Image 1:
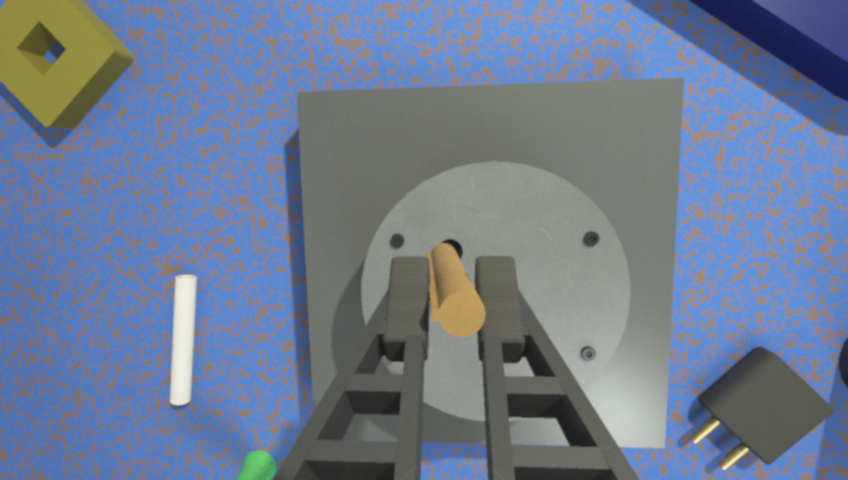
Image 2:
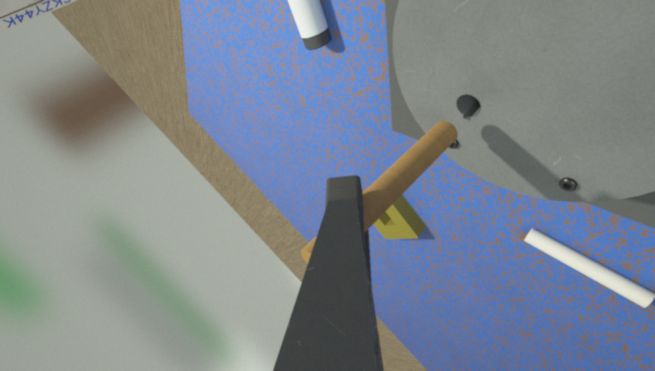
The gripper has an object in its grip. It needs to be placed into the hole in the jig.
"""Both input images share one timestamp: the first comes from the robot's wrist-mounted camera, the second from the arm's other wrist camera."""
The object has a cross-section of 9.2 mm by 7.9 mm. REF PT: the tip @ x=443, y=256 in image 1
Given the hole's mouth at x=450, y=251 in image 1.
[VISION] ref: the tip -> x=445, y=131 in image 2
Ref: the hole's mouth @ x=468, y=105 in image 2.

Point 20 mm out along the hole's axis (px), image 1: x=449, y=262
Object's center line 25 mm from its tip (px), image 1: x=448, y=272
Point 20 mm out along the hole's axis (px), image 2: x=435, y=140
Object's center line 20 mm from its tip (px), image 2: x=410, y=166
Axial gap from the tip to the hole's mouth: 12.8 mm
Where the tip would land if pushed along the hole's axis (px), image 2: x=465, y=110
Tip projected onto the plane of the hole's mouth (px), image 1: x=444, y=249

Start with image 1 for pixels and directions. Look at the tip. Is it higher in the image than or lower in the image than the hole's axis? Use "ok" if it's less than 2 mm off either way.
ok

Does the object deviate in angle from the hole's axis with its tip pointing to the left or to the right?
Left

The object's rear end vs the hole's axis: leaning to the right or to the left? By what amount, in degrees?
4° right

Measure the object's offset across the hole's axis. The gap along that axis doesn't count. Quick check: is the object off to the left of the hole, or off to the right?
It's off to the left.

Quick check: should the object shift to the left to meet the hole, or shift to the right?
It should shift to the right.

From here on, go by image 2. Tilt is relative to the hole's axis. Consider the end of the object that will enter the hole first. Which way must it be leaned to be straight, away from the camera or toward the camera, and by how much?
Toward the camera, 3°

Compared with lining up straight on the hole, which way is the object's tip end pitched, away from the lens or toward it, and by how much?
Away from the lens, 3°
